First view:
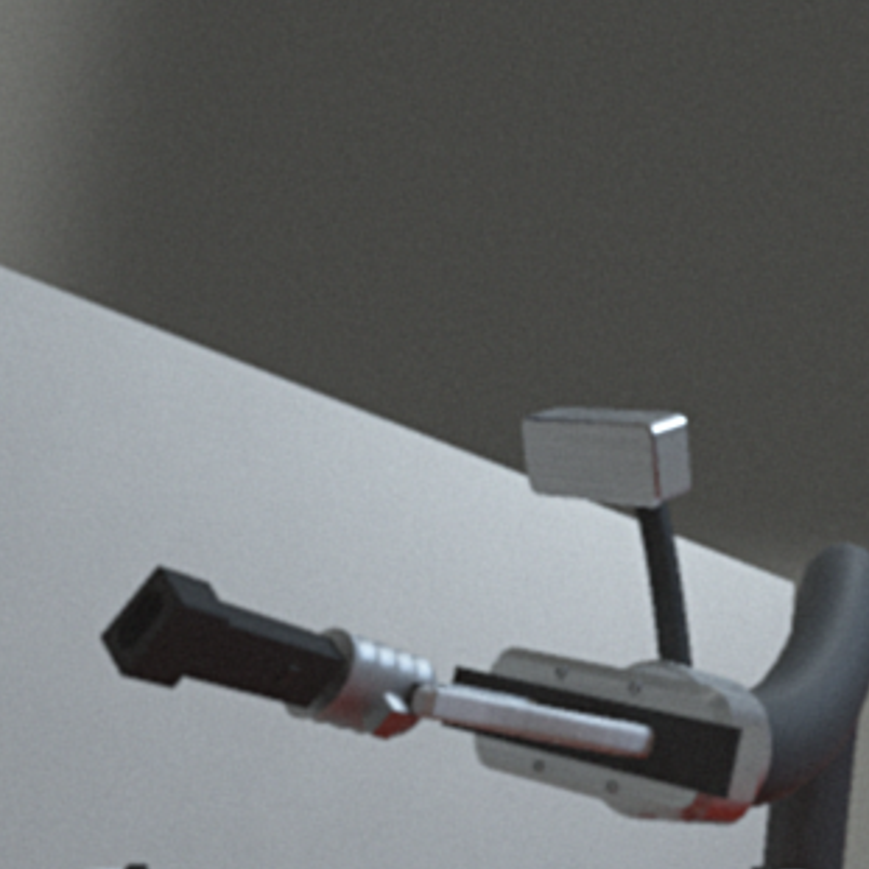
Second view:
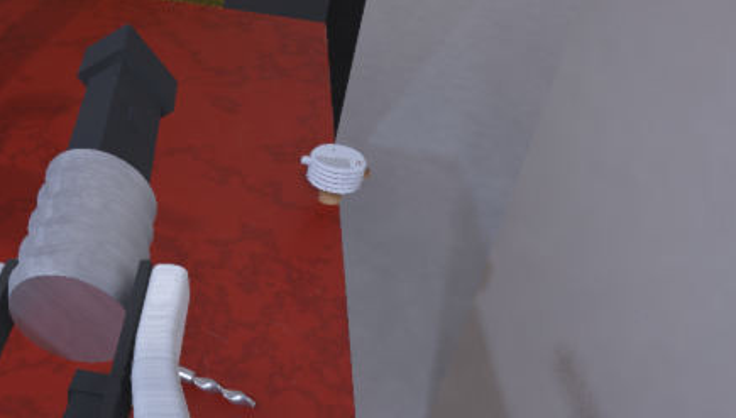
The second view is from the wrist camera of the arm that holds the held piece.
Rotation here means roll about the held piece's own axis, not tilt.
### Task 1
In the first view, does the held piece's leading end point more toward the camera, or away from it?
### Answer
toward
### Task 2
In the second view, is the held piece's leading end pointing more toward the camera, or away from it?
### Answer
away
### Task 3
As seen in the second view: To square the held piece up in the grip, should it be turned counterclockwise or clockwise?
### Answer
clockwise
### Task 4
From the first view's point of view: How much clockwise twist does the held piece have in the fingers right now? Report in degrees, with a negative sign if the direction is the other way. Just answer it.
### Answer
31
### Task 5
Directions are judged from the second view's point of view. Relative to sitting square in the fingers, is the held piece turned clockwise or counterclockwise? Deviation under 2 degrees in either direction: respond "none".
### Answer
counterclockwise
